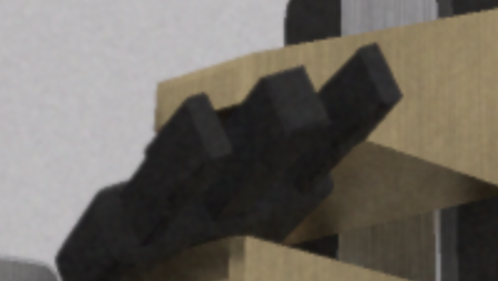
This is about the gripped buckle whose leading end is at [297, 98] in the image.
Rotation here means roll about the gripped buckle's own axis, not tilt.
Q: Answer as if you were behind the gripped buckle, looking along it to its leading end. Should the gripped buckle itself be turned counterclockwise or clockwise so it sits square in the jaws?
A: Counterclockwise

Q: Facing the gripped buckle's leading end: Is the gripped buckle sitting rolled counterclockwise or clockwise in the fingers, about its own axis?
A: Counterclockwise

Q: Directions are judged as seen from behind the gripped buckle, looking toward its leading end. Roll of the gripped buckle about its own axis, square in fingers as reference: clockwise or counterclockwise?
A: Clockwise
